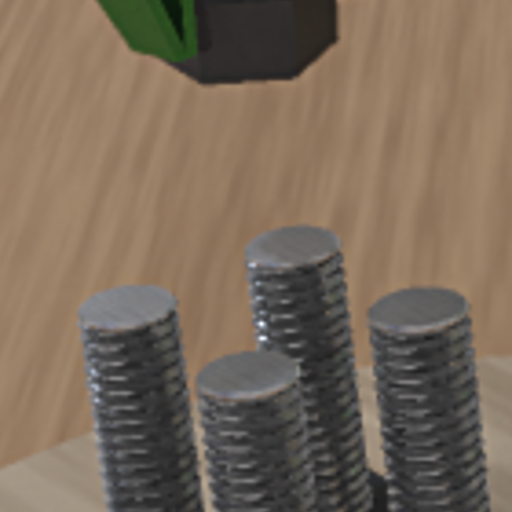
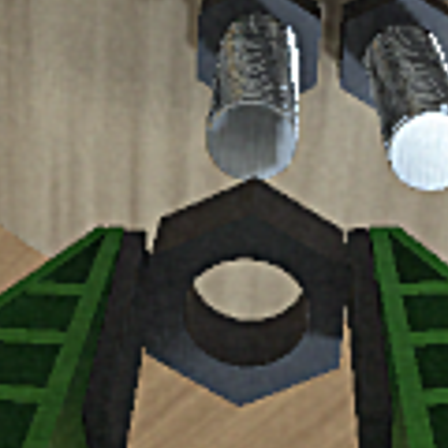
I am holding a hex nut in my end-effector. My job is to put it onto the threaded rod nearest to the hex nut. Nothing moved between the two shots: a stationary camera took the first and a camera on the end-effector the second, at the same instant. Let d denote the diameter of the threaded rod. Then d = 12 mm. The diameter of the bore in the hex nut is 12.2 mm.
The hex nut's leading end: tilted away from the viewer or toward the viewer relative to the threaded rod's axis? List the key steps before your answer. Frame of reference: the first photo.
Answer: If it were straight, the hex nut would be seen about 70° from end-on
It's seen about 65° from end-on
Its back end leans 70 - 65 = 5° toward the viewer, so its leading end points away from the viewer
Answer: away

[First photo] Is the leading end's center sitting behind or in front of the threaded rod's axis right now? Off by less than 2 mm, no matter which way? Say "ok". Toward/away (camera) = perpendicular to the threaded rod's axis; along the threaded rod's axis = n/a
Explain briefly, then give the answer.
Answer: The first photo: leading end at (244, 49), threaded rod at (292, 244)
The second photo: leading end at (249, 270), threaded rod at (251, 142)
Let g be the gap along the axis, d the offset away from the first photo's camera, and s the offset to the right in the first photo
s ≈ -2.7 mm
In the first photo it looks 23.3 mm out along the axis: 0.92 g + 0.39 d = 23.3
In the second photo it looks 13.8 mm out along the axis: 0.42 g + 0.79 d - 0.45 s = 13.8
Solving: g = 24.0 mm, d = 3.2 mm
Answer: behind

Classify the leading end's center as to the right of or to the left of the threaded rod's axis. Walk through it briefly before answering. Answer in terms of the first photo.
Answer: Leading end at (244, 49), threaded rod at (292, 244)
Gap along the axis ≈ 24.0 mm
Pushed straight on, it lands at (268, 236)
Its miss has a component of 22.4 px to the left
Scale that way ≈ 8.41 px/mm
Offset = 22.4 / 8.41 = 2.7 mm
Answer: left
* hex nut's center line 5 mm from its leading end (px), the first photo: (242, 10)
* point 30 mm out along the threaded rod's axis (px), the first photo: (262, 7)
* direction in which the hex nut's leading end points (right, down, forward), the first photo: [0.05, 0.90, 0.42]
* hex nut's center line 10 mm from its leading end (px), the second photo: (245, 314)
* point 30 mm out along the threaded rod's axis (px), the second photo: (242, 267)
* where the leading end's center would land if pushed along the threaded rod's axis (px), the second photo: (255, 171)

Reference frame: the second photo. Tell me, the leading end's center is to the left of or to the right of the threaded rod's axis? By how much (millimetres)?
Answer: right, 0.7 mm
